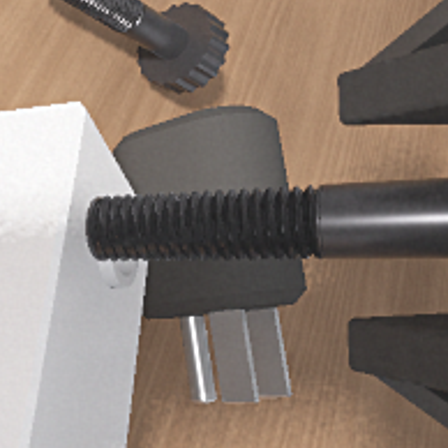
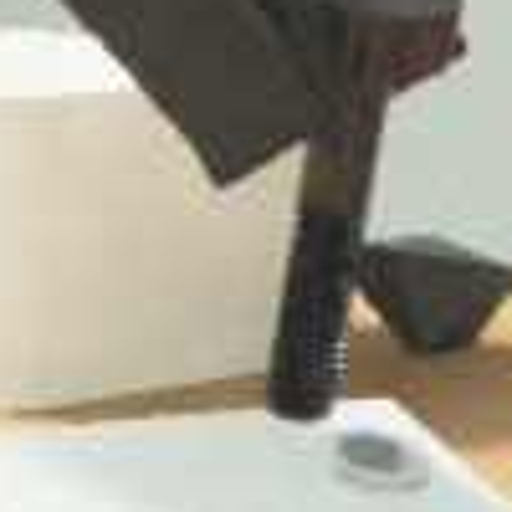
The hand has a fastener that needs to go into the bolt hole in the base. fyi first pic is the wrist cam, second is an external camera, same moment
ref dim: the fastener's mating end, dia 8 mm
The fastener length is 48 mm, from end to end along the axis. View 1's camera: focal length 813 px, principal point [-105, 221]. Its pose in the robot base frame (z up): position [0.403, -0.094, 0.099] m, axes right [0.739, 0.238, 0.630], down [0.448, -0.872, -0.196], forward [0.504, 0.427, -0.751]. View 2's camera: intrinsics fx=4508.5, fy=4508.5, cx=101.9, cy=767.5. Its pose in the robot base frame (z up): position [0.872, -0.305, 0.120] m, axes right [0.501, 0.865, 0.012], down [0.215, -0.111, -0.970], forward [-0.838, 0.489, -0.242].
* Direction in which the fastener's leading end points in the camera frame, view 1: [-0.81, 0.03, 0.58]
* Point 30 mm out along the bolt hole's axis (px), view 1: [392, 232]
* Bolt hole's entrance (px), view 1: [125, 241]
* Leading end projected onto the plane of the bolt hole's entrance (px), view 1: [95, 228]
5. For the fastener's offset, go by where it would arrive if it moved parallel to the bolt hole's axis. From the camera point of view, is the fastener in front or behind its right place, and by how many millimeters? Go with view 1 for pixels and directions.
In front, 11 mm
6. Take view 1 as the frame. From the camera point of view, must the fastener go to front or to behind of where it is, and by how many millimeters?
To behind, 11 mm
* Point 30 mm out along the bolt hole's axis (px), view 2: [434, 192]
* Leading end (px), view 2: [296, 408]
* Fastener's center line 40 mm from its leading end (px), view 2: [358, 57]
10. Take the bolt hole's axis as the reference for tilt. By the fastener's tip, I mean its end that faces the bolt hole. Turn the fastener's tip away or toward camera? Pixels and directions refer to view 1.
toward
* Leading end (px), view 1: [97, 228]
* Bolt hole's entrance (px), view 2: [376, 453]
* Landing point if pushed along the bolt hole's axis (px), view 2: [296, 411]
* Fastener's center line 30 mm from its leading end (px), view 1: [388, 219]
